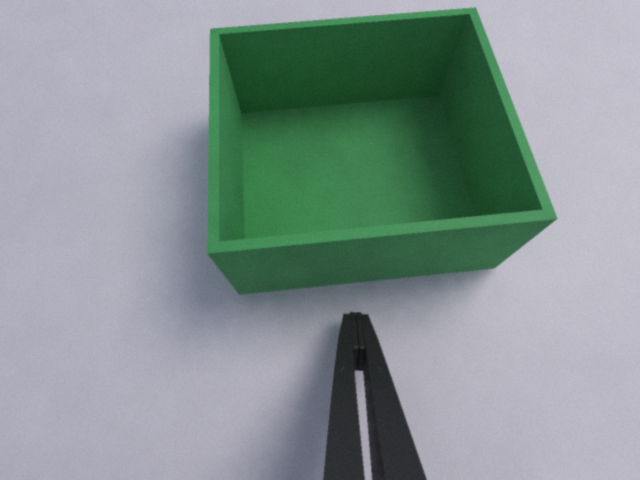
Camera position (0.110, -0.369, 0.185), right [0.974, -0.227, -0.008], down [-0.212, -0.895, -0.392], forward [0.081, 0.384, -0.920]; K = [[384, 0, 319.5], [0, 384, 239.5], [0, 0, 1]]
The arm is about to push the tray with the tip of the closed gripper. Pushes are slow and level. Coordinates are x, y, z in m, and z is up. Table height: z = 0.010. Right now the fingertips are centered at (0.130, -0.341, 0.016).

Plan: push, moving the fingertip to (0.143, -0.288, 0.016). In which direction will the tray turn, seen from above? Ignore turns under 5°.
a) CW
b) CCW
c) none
c
